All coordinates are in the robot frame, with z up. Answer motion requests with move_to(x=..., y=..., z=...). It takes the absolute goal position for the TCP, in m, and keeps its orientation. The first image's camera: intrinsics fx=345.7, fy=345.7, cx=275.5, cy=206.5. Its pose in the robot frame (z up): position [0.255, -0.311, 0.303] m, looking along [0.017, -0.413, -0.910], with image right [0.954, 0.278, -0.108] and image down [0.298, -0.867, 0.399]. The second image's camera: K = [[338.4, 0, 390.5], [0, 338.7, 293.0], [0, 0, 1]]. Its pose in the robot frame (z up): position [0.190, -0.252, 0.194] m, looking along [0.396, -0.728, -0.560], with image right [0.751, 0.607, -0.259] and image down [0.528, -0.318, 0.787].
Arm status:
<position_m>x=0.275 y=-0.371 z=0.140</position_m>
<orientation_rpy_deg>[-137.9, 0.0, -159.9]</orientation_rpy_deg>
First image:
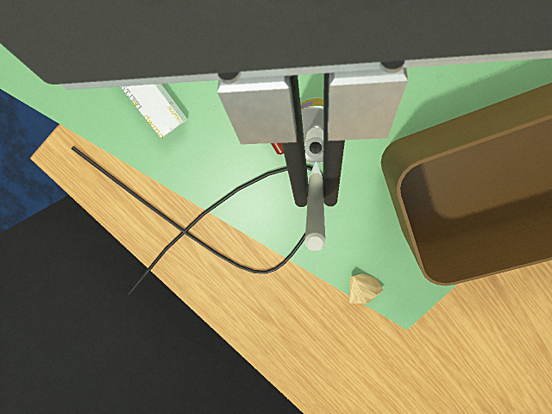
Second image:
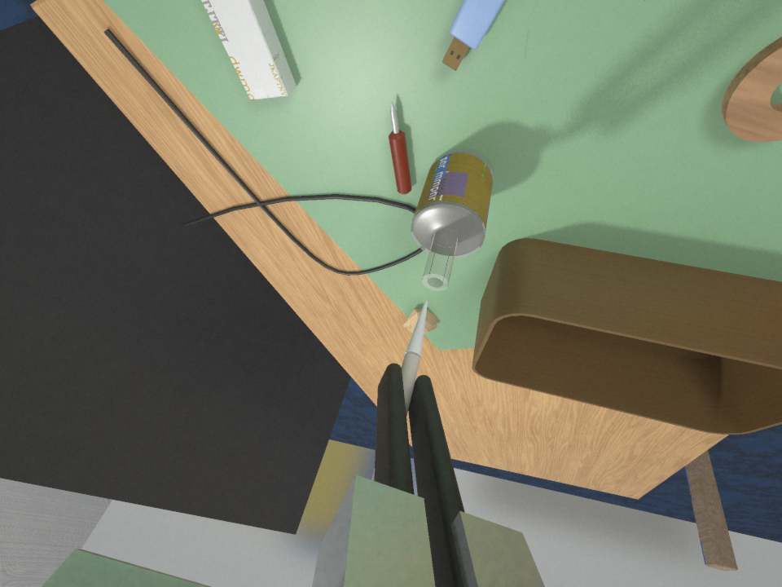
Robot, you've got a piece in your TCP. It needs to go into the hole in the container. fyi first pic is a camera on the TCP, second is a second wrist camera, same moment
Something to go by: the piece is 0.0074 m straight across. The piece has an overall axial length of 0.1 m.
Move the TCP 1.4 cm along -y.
move_to(x=0.275, y=-0.385, z=0.140)
